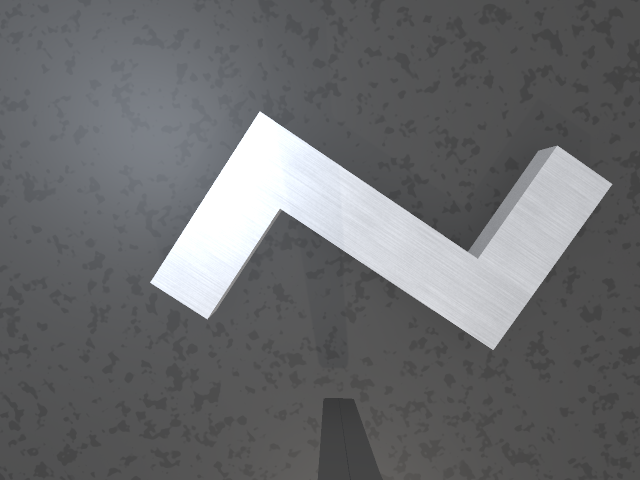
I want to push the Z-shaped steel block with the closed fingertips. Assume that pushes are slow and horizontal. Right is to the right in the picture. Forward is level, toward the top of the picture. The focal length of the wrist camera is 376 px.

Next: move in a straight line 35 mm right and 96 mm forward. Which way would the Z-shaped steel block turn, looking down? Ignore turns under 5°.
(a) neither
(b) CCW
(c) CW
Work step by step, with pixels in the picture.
The push goes from [338, 402] to [428, 164].
In the picture, it goes mostly up.
The center of mass is at [377, 232].
The push's line passes right of the center of mass.
Pushing up, right of the center of mass, turns it counterclockwise.
Answer: b

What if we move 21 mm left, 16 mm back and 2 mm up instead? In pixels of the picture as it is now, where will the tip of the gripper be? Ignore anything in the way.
[287, 444]

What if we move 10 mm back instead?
[338, 424]

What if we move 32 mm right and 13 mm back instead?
[415, 431]
